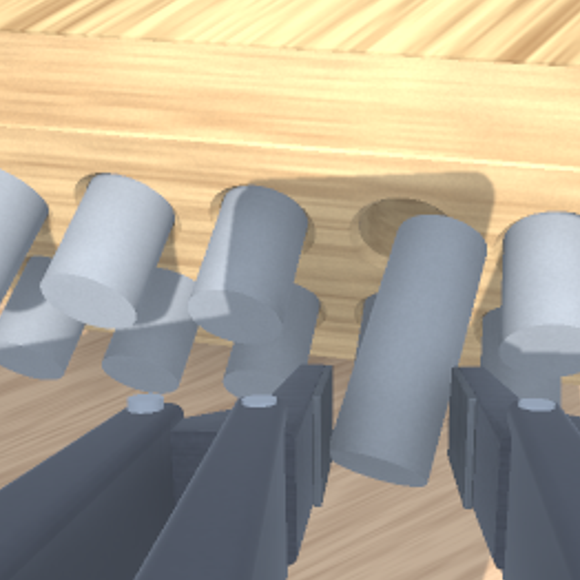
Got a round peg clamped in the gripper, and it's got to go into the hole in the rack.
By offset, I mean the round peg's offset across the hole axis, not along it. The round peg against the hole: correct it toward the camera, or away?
away

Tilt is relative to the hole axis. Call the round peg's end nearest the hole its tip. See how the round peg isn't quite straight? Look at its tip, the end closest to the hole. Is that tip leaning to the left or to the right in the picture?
Right

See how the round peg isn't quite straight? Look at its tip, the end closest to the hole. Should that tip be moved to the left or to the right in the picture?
Left

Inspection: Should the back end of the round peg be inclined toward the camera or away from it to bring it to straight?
The back end should be inclined 8.3° toward the camera.

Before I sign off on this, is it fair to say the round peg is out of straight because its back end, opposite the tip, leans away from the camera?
Yes

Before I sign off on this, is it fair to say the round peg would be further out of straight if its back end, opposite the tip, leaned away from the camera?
Yes

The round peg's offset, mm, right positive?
9 mm

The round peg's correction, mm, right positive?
-9 mm

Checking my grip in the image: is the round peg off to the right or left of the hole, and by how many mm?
Right, 9 mm
